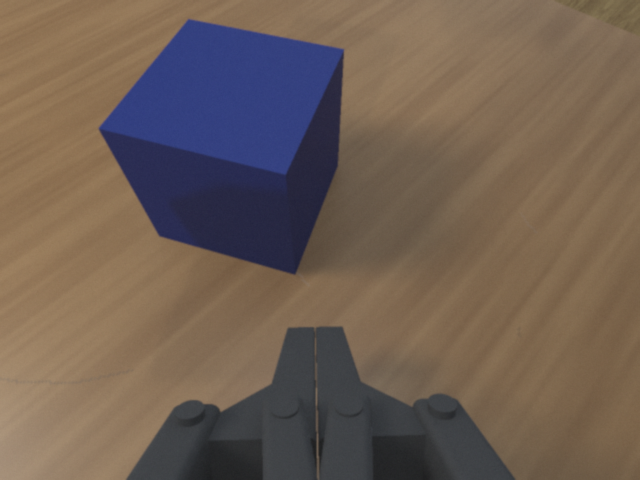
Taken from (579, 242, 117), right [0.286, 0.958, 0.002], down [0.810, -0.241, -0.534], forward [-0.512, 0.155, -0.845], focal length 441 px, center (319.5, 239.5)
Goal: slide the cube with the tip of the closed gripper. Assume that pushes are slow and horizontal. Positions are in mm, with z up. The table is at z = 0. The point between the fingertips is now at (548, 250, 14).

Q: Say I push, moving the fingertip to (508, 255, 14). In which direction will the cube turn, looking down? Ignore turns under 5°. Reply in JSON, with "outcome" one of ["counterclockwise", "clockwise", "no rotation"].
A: {"outcome": "counterclockwise"}

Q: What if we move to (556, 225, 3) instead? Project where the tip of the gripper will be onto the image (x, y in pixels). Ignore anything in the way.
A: (223, 433)

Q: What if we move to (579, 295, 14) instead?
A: (557, 437)
